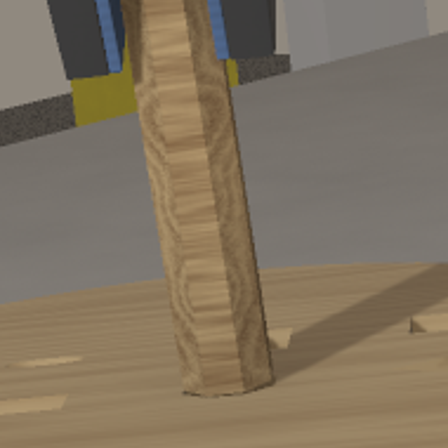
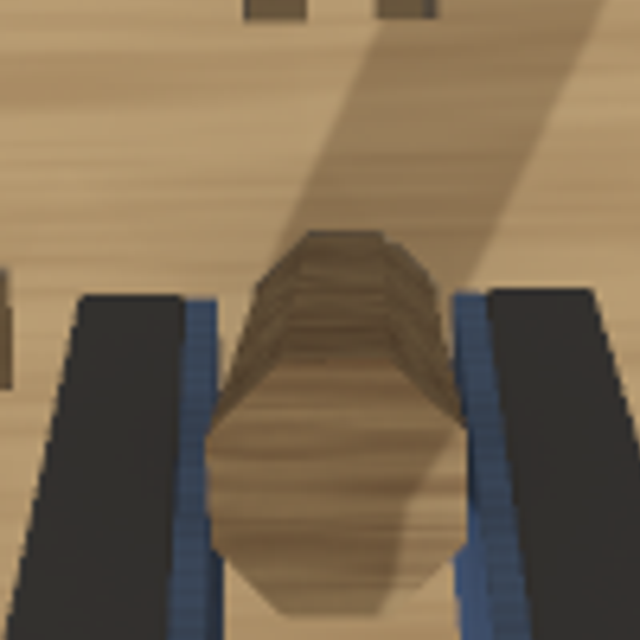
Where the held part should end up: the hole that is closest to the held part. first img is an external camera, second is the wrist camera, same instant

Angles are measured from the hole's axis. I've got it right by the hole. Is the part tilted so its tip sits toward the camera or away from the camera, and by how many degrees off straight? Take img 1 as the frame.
Tip away from the camera, 6°

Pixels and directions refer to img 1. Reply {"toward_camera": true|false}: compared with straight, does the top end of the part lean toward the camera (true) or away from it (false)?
{"toward_camera": true}

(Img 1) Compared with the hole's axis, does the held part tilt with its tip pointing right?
Yes
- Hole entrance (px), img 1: (229, 385)
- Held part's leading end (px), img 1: (228, 379)
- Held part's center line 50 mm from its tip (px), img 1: (174, 35)
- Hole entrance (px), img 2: (346, 323)
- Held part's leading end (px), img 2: (345, 322)
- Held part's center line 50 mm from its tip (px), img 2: (340, 415)
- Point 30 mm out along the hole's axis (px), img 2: (353, 317)
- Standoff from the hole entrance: 1 mm
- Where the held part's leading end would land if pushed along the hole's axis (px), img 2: (345, 322)
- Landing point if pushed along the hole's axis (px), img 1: (229, 385)

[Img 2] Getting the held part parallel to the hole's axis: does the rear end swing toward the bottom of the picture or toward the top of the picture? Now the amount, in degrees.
Up, 7 degrees

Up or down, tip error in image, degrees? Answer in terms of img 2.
Up 7°

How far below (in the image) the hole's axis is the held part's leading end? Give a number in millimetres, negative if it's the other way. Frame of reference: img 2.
0
